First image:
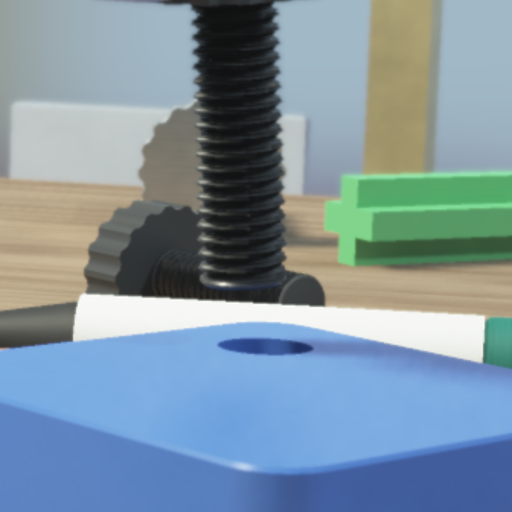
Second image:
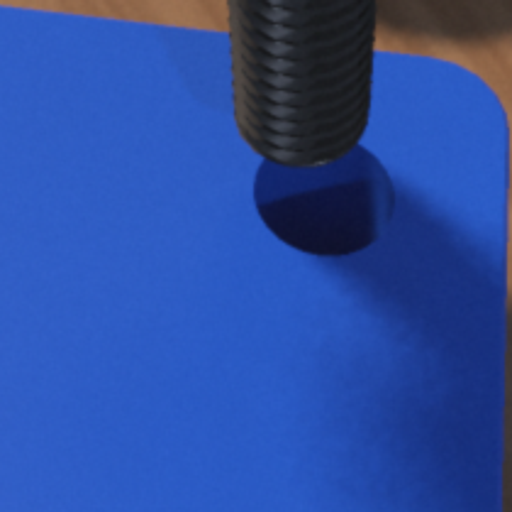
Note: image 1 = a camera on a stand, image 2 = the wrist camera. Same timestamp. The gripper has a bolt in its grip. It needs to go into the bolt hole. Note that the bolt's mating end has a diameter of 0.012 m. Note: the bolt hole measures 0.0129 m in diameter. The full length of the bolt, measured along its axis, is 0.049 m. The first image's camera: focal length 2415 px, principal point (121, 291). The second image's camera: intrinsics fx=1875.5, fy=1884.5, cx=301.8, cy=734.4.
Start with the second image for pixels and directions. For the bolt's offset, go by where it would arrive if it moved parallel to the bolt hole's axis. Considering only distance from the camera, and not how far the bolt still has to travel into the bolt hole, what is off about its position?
It is too far from the camera

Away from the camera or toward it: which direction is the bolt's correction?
Toward the camera.

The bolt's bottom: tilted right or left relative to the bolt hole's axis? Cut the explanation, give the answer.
Right

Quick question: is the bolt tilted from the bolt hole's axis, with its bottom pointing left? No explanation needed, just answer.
No

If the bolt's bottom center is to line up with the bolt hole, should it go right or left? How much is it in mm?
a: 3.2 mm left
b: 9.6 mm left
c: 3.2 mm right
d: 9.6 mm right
c

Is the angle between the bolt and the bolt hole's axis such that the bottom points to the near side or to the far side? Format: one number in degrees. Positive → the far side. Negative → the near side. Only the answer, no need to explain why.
1.4
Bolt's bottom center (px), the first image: (243, 280)
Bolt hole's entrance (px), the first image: (265, 346)
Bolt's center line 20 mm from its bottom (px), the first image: (238, 133)
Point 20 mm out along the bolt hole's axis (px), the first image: (271, 198)
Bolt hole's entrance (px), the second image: (324, 194)
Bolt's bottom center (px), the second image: (302, 113)
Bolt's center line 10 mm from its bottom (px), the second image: (302, 35)
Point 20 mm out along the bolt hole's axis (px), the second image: (354, 46)
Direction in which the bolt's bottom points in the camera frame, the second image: [0.00, 0.32, 0.95]
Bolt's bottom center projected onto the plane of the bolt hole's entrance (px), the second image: (291, 176)
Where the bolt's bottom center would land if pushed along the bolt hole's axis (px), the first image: (240, 346)
